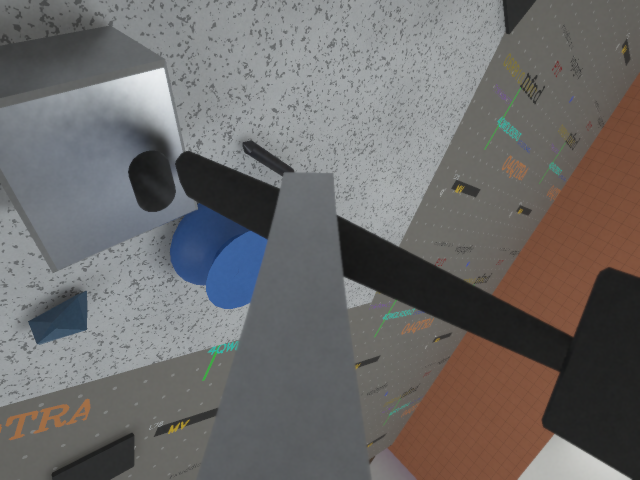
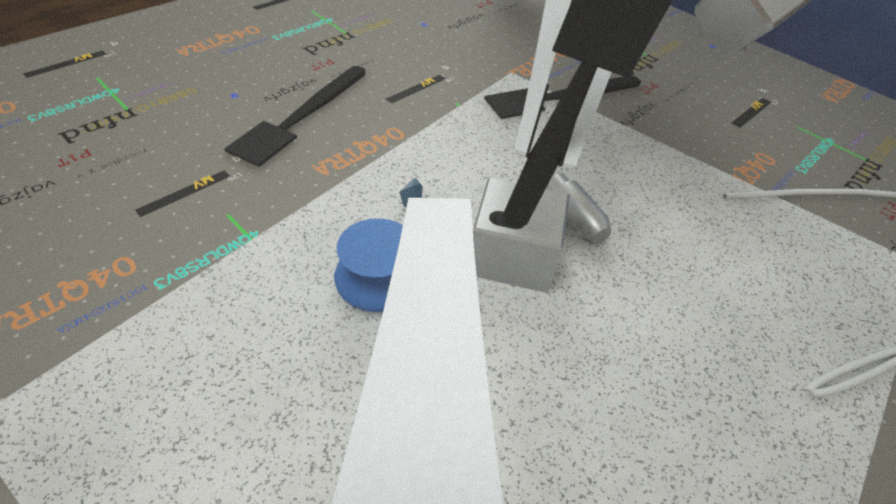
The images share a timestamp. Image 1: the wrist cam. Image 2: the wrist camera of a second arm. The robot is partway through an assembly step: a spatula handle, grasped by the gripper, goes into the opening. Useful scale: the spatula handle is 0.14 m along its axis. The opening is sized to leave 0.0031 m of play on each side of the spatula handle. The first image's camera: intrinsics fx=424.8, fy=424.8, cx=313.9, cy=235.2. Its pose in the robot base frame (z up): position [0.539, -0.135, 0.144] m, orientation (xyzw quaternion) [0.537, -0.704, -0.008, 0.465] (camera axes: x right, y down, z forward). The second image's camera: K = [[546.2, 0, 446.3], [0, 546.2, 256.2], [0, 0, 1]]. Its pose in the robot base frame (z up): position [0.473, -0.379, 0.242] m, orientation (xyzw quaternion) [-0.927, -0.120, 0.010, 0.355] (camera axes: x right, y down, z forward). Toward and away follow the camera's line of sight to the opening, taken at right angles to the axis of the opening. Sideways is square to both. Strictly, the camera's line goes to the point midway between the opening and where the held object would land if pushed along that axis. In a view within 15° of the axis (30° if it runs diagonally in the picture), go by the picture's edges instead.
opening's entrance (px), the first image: [153, 182]
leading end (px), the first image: [182, 171]
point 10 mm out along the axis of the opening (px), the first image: [169, 198]
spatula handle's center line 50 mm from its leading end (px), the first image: [309, 232]
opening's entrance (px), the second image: [507, 219]
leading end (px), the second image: [513, 223]
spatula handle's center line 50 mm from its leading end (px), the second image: [545, 156]
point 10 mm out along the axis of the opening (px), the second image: [510, 206]
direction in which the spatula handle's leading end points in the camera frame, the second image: [-0.19, 0.54, 0.82]
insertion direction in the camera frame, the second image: [-0.07, 0.66, 0.75]
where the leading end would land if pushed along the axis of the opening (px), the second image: [511, 230]
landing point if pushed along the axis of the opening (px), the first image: [174, 163]
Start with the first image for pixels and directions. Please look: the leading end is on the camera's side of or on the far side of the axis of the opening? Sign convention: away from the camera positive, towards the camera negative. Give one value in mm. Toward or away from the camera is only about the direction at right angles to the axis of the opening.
0.2
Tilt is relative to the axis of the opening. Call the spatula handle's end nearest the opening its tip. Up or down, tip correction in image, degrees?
Up 9.3°
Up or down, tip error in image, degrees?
Down 9.3°
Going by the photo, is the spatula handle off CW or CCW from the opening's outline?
It's off 2.1° CW.
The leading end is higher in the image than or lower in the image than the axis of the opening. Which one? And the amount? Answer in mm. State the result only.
higher, 8.0 mm
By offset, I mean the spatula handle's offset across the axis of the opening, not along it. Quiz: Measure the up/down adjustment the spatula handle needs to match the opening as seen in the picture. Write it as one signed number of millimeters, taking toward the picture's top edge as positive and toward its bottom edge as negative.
-8.0 mm
